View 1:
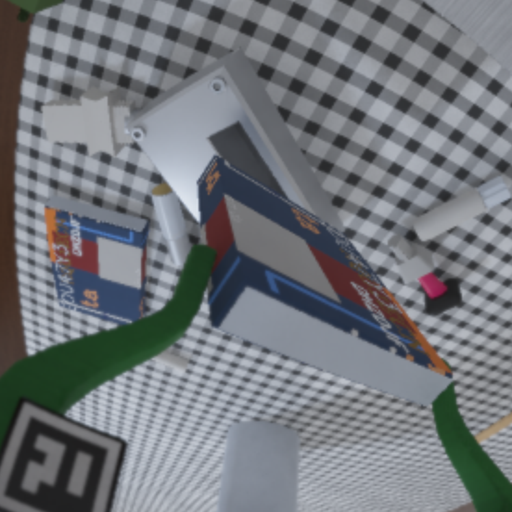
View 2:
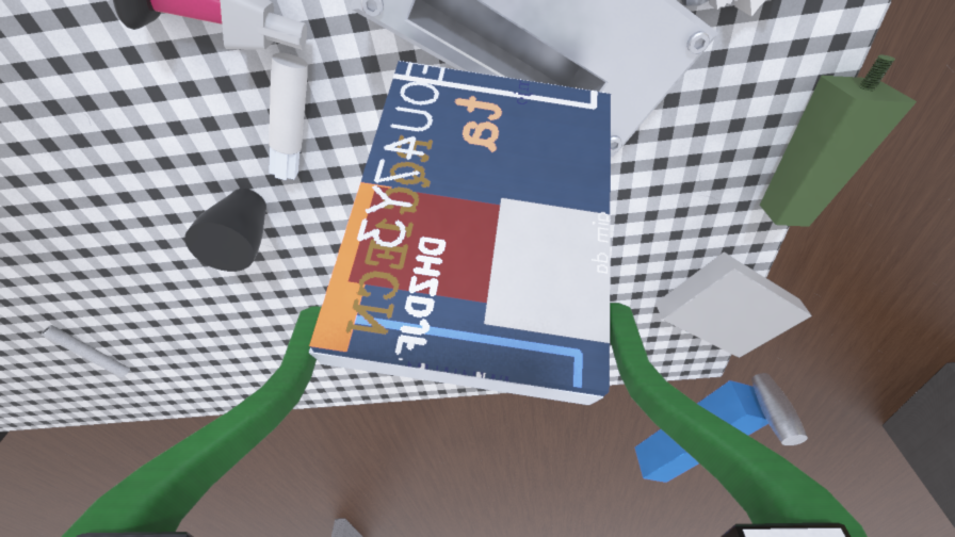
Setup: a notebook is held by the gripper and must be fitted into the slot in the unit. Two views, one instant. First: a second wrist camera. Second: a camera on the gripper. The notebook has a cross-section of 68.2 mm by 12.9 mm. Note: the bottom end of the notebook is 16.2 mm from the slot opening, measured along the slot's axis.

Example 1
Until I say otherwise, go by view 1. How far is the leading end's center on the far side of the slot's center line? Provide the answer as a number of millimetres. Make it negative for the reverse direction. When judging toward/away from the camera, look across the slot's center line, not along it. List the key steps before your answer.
View 1: leading end at x=274, y=208, slot at x=265, y=193
View 2: leading end at x=502, y=90, slot at x=511, y=53
Let g be the gap along the axis, d the offset away from view 1's camera, and s the offset to the right in view 1
s ≈ 5.6 mm
In view 1 it looks 4.7 mm out along the axis: 0.56 g + 0.83 d - 0.02 s = 4.7
In view 2 it looks 10.2 mm out along the axis: 0.31 g - 0.95 d + 0.08 s = 10.2
Solving: g = 16.0 mm, d = -5.0 mm
So: -5.0
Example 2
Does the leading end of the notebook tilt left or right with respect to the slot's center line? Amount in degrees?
15° left
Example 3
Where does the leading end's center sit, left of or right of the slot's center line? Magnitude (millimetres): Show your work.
Leading end at x=274, y=208, slot at x=265, y=193
Gap along the axis ≈ 16.2 mm
Pushed straight in, it lands at x=279, y=187
Its miss has a component of 12.5 px right
Scale that way ≈ 2.21 px/mm
Offset = 12.5 / 2.21 = 5.7 mm
So: 5.7 mm right
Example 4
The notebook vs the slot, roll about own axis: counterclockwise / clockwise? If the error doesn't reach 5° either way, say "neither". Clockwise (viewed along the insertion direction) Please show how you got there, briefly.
Across its leading end, its midline runs from x=267, y=218 to x=282, y=197
Matched to the slot, that would run from x=263, y=215 to x=286, y=201
So it's rolled about 24° counterclockwise
So: counterclockwise
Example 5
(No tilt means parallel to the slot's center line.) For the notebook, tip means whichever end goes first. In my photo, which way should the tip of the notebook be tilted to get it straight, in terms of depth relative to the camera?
Toward the camera
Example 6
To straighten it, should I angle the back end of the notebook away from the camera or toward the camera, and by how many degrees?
Away from the camera, 17 degrees
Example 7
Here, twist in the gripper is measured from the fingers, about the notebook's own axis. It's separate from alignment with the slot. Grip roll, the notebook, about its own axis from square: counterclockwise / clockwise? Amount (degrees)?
4° clockwise
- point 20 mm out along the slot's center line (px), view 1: x=258, y=219
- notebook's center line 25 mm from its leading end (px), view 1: x=287, y=232
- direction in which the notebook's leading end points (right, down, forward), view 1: [-0.33, -0.50, 0.80]
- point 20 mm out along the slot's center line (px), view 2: x=515, y=74
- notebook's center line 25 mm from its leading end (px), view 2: x=493, y=148
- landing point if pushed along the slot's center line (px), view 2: x=500, y=72
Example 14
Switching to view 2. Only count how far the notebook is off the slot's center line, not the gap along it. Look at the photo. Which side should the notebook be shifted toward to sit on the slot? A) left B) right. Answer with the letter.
B
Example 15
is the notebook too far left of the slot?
yes
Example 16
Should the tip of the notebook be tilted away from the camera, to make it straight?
Yes
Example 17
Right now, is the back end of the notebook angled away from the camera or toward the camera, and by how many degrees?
Away from the camera, 18 degrees
